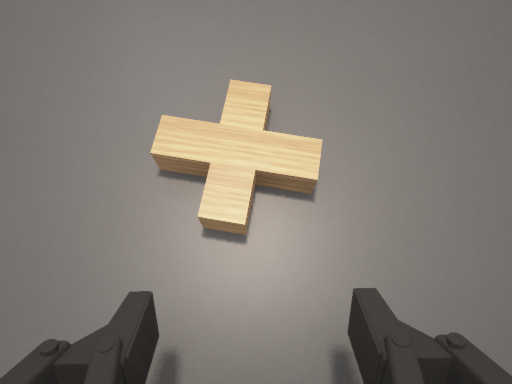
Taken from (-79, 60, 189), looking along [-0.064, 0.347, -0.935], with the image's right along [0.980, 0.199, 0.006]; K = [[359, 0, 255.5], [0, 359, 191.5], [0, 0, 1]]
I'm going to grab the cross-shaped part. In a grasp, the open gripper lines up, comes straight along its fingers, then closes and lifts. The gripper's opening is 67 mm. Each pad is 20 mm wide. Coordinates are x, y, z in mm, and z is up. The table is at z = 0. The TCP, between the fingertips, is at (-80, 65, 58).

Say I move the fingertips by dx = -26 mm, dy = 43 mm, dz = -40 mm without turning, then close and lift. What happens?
It's held firmly, and lifts cleanly.

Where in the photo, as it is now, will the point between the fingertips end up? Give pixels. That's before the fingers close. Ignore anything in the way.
(220, 215)

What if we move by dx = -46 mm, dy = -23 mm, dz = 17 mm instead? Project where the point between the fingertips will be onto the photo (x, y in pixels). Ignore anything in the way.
(79, 361)

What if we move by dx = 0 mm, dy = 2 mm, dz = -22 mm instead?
(254, 310)
